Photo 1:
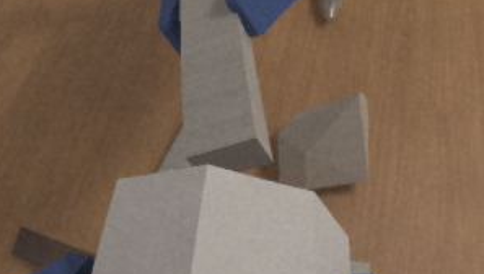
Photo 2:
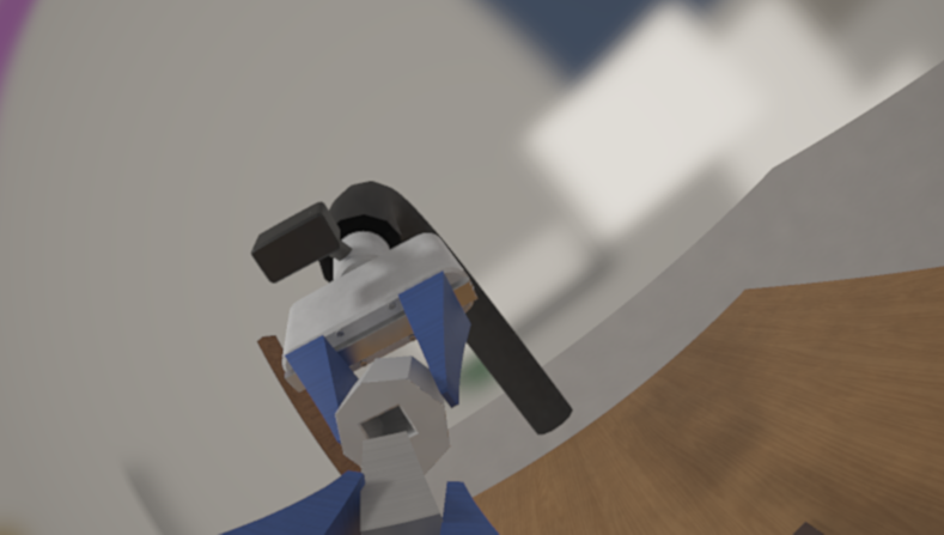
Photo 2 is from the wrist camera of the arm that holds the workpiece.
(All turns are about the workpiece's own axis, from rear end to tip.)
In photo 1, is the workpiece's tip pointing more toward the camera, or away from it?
toward
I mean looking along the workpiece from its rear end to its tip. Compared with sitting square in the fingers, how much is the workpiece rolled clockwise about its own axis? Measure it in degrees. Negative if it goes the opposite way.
-15
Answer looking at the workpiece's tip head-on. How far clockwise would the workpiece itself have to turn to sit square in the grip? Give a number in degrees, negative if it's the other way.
-15
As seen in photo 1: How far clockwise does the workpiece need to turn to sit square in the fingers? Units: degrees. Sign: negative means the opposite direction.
-15
